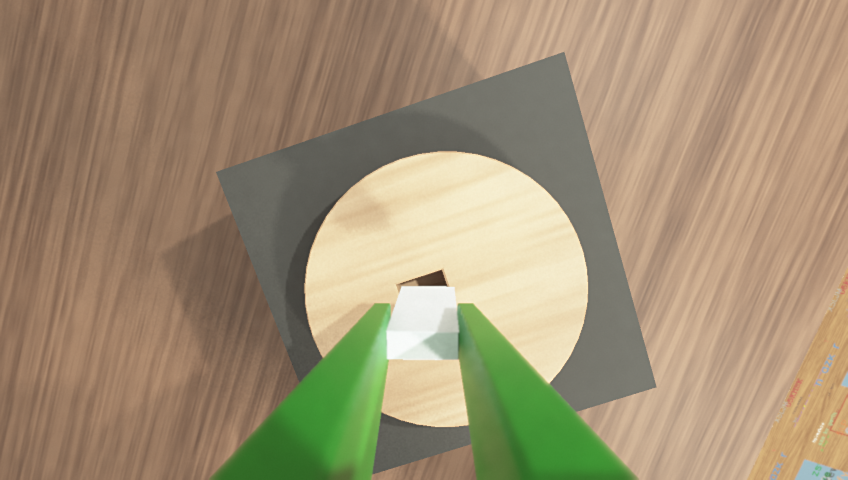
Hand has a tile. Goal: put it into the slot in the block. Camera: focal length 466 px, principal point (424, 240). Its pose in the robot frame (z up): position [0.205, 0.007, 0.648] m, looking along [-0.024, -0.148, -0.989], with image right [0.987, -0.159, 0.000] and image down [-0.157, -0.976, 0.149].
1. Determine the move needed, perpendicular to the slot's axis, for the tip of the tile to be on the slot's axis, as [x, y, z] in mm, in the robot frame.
[-2.2, -2.9, 0.0]
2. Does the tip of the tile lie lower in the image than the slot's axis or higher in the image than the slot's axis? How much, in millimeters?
3.2 mm higher
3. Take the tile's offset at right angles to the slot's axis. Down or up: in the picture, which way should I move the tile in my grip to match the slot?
down
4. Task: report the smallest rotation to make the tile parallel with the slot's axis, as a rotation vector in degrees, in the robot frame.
[0, 2, 0]
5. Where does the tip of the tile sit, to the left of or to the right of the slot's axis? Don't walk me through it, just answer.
right
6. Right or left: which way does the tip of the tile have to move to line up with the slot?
left
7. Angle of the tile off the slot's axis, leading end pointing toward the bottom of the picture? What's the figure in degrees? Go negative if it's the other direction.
0
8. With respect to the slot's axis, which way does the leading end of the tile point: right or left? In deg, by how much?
2° right
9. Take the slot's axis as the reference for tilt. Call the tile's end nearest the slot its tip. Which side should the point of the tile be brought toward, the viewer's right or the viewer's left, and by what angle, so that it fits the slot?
The viewer's left, 2°
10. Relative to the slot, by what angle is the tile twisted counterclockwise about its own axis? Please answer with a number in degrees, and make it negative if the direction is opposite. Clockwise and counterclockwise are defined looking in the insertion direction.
-18
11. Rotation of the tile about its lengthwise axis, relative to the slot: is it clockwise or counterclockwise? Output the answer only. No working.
clockwise
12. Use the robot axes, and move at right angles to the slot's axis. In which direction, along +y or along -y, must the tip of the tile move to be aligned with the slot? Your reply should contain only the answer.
-y
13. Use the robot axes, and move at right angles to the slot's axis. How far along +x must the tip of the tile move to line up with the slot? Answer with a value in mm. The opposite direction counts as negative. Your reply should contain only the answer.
-2.2
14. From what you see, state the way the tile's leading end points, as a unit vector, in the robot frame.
[0.04, -0.01, -1.00]
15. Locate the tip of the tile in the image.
(428, 296)
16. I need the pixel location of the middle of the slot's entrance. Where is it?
(422, 287)
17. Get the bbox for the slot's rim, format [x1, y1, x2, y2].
[395, 269, 448, 305]
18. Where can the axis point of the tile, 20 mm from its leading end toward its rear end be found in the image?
(425, 318)
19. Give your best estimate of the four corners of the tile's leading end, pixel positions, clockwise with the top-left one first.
(401, 286), (454, 286), (454, 307), (402, 306)
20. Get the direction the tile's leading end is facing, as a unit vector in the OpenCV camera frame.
[0.04, -0.15, 0.99]
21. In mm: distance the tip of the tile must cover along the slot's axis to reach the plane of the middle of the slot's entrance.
Hard to tell from nearly end-on: about 13 to 30 mm. A look from the side would settle it.
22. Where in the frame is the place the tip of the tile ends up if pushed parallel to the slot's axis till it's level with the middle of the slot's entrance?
(427, 278)
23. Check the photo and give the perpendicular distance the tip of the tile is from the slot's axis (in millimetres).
3.6
